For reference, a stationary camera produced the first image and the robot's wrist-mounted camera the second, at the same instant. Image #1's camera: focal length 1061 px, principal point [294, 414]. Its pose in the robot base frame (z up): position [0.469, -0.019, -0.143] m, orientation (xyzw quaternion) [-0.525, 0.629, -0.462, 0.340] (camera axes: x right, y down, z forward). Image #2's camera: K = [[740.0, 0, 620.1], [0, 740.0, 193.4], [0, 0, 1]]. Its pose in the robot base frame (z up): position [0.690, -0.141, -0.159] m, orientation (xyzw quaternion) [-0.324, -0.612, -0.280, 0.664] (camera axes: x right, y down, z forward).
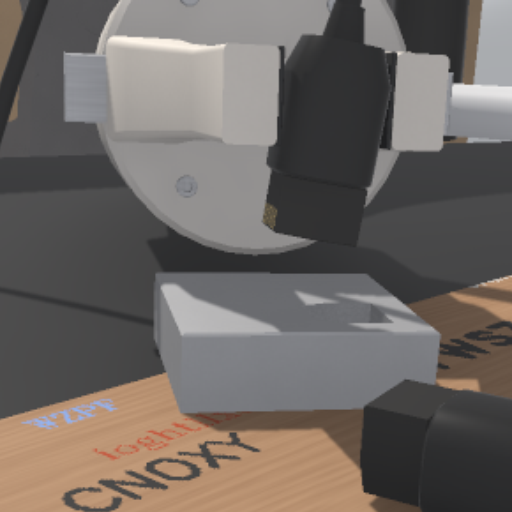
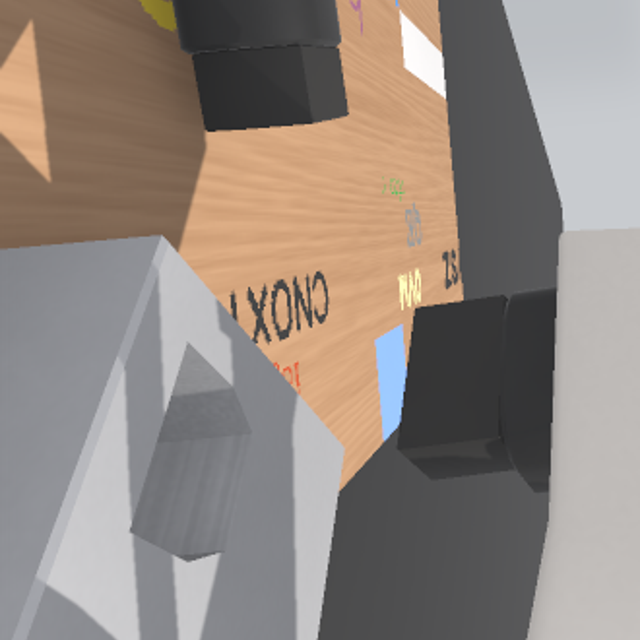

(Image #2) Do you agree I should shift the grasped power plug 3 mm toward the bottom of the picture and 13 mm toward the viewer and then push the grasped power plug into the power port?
No. Tilt the grasped power plug's tail end 7.9° away from the viewer, pivoting on its leading end. Then make that move, and guide it straight in.
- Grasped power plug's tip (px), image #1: [306, 233]
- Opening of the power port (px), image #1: [345, 312]
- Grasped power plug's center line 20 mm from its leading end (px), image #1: [327, 121]
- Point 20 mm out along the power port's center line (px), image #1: [353, 210]
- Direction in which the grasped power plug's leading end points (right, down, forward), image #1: [-0.18, 0.94, 0.28]
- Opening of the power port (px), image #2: [204, 461]
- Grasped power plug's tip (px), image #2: [431, 403]
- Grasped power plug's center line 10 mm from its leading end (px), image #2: [521, 391]
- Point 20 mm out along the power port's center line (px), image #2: [432, 438]
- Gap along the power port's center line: 17 mm
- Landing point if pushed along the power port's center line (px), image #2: [271, 419]
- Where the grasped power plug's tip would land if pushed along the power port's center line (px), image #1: [301, 324]
